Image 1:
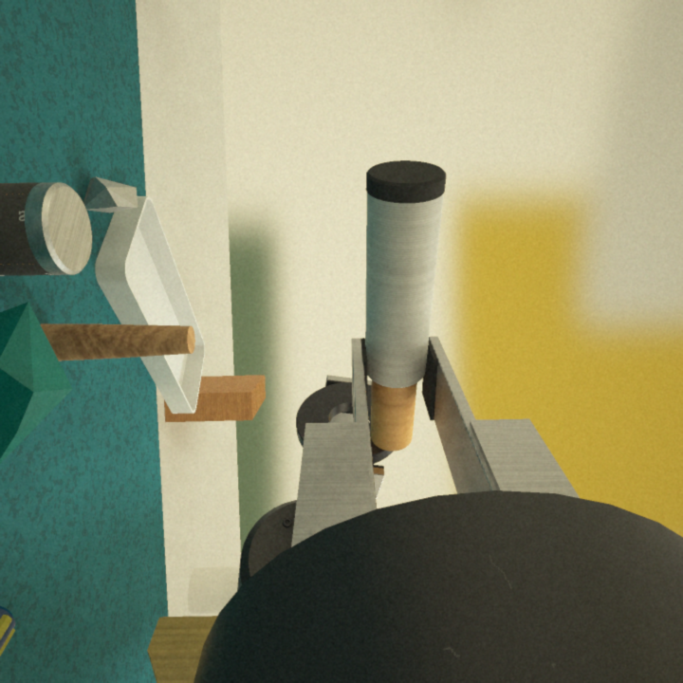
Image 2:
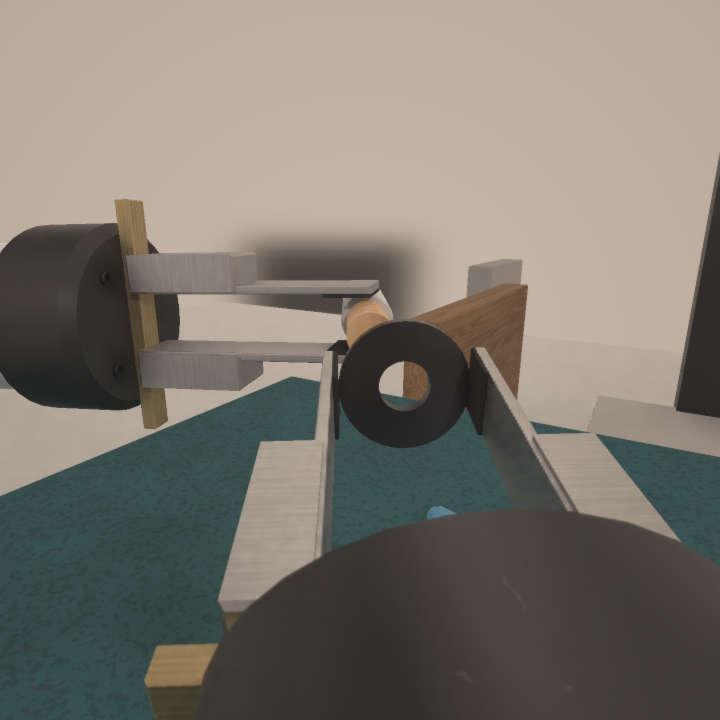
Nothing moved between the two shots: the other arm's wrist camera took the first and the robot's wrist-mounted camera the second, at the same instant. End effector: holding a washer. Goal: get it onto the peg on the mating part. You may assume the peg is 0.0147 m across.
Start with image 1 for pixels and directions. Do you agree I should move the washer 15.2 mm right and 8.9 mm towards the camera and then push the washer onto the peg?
Yes. It's already straight, so go ahead.
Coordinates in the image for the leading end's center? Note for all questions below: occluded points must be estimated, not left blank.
(349, 417)
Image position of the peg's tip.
(391, 435)
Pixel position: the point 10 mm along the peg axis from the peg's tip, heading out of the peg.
(390, 454)
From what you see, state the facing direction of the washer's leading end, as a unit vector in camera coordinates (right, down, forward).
[-0.02, -0.81, -0.59]
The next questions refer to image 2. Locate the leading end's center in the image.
(403, 382)
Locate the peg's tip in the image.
(370, 336)
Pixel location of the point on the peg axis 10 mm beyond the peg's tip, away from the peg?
(372, 343)
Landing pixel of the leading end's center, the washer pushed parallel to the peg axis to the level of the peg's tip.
(402, 381)
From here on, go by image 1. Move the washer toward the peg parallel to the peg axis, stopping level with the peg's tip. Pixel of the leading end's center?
(349, 416)
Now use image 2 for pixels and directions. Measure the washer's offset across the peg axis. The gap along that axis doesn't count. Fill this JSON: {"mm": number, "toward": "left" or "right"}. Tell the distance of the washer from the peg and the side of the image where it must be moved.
{"mm": 10.2, "toward": "left"}
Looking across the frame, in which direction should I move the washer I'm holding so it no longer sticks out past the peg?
To the left.
